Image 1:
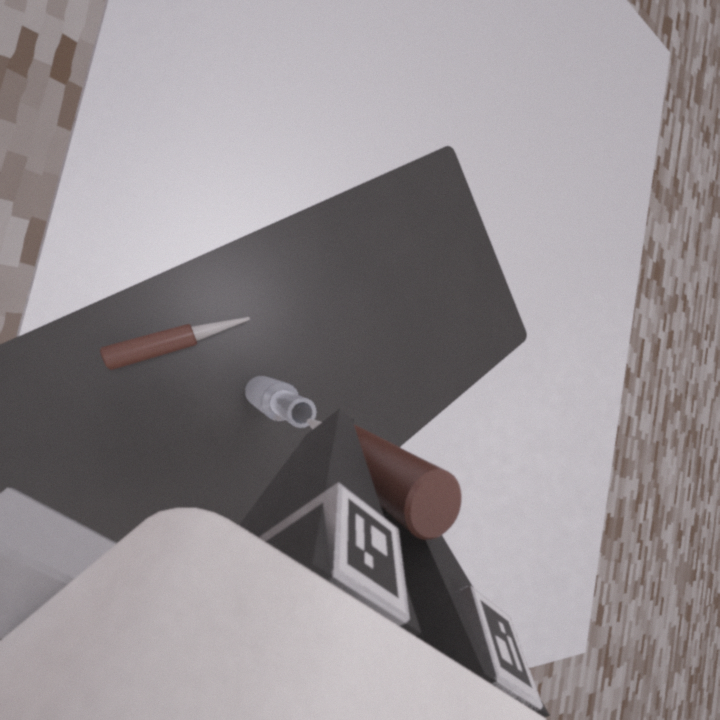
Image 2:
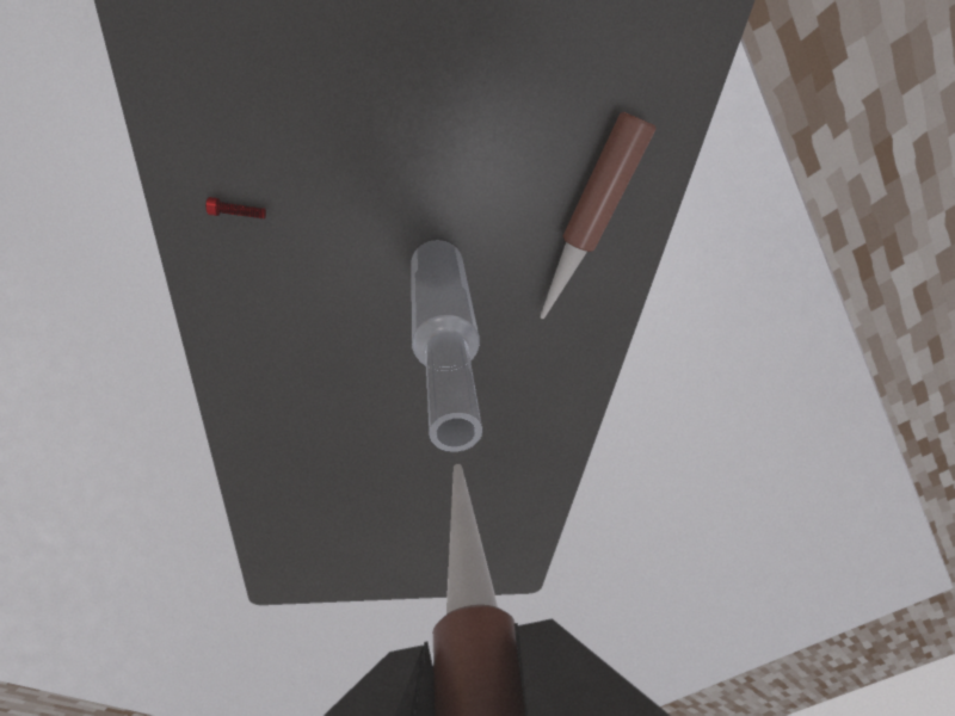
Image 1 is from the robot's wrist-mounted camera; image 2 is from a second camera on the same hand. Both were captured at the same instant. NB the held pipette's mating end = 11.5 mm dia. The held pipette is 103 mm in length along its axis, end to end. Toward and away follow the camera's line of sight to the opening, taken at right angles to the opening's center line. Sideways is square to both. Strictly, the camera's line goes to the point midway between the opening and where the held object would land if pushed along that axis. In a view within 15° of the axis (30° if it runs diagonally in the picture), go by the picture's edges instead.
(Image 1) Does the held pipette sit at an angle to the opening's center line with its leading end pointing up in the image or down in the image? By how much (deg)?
1° up
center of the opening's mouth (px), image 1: (302, 412)
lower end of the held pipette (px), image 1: (309, 420)
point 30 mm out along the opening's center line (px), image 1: (320, 422)
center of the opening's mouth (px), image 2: (456, 432)
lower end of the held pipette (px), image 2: (457, 467)
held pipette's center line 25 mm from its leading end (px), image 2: (465, 545)
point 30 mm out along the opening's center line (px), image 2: (465, 514)
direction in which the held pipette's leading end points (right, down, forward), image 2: [-0.11, -0.56, 0.82]
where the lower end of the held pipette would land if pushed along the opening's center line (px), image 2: (453, 428)
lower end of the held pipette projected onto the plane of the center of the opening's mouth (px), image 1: (300, 416)
